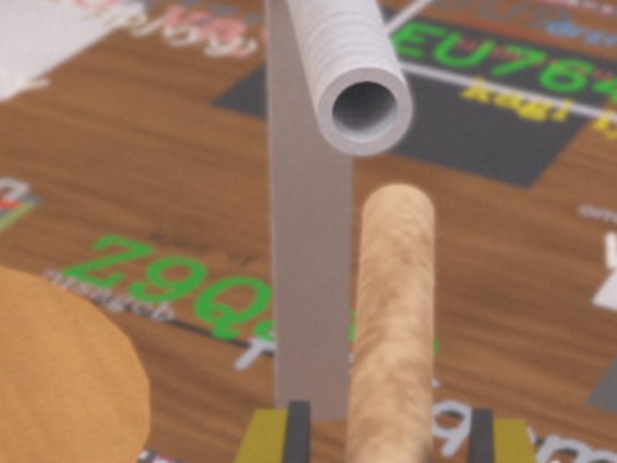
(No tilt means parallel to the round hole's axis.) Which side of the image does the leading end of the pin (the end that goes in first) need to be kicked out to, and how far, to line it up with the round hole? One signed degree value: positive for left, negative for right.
10.7°
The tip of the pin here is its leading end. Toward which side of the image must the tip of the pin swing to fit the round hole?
Left
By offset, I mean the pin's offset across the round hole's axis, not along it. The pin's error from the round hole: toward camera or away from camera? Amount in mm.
Away from camera, 0.6 mm.
